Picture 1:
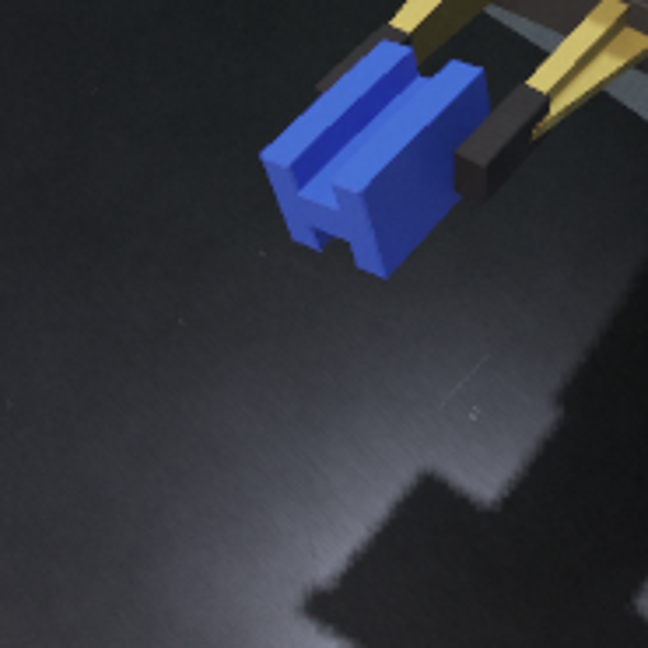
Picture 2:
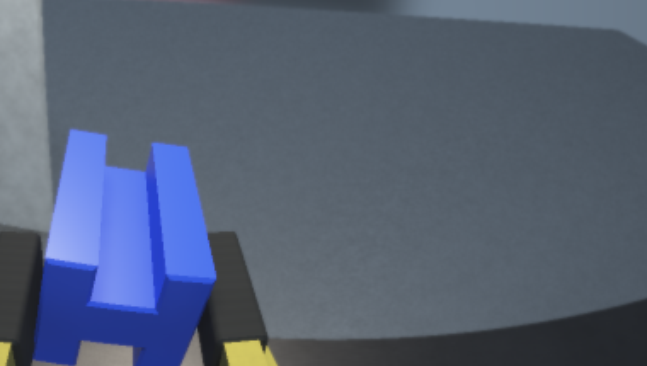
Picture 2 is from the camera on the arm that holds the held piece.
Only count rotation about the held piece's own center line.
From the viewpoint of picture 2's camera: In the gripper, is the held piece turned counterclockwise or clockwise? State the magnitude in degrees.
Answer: Clockwise, 10°
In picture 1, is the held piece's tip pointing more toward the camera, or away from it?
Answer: Toward
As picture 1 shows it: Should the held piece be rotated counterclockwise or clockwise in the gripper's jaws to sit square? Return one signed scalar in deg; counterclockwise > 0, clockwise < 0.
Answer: -10
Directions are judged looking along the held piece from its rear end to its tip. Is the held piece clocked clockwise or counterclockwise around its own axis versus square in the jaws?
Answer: Clockwise
